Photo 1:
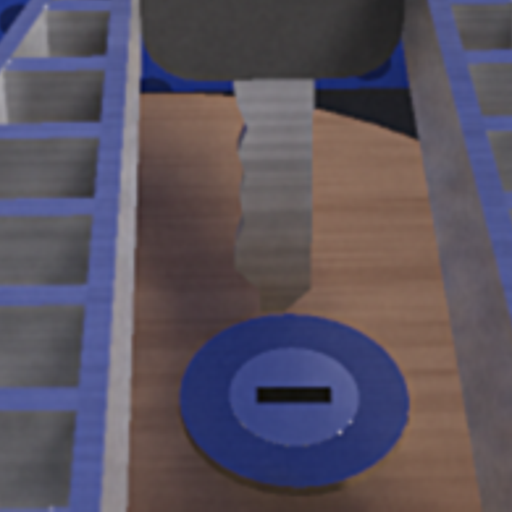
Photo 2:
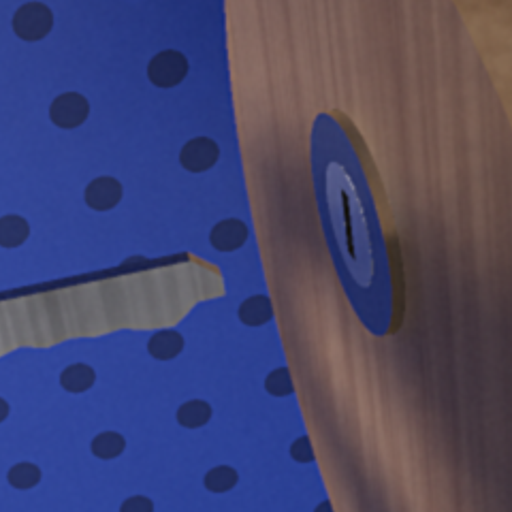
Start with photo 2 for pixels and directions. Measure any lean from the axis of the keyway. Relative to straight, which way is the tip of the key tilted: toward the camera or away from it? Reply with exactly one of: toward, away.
toward
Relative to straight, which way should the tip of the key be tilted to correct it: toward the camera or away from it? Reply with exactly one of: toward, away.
away
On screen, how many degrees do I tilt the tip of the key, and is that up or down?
2°, up
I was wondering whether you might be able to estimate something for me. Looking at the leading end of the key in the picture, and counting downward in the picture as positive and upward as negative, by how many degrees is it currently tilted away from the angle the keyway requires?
+2°
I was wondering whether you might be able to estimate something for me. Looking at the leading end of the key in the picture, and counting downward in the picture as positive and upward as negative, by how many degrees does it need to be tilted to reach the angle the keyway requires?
-2°
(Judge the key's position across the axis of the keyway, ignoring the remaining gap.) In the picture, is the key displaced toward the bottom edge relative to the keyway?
Yes
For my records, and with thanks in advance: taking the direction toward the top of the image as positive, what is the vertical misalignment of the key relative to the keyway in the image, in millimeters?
-3 mm
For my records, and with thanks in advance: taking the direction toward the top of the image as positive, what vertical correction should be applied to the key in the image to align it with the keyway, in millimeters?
+3 mm
